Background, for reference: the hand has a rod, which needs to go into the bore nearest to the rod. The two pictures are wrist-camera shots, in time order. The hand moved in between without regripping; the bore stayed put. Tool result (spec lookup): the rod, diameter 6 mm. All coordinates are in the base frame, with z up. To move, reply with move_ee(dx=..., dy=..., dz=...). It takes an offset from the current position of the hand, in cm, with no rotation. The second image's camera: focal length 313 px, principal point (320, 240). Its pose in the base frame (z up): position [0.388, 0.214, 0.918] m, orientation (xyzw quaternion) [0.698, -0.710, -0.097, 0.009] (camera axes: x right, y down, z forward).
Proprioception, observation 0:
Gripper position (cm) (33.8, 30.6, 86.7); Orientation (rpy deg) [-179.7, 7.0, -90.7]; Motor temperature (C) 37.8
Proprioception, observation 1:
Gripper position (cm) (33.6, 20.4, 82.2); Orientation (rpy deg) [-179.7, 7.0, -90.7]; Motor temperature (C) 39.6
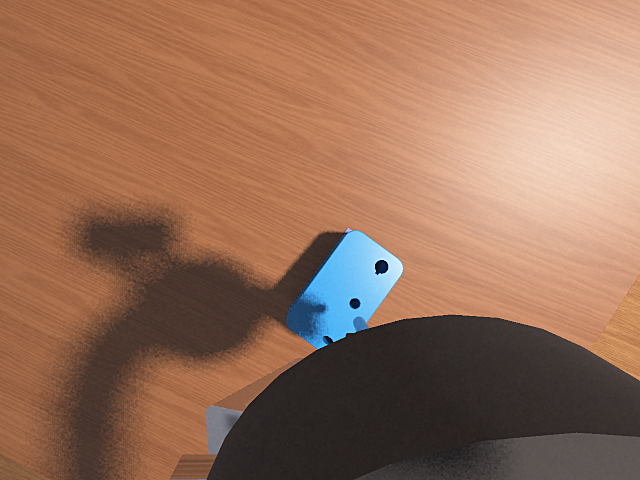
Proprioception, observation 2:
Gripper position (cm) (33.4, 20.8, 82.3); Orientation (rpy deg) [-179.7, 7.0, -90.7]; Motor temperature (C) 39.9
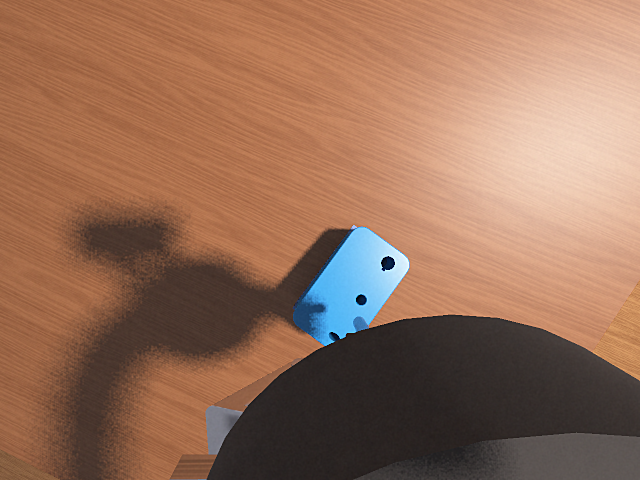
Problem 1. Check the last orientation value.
[-179.7, 7.0, -90.7]
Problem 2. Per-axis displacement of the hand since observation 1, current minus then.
(-0.2, 0.4, 0.1)
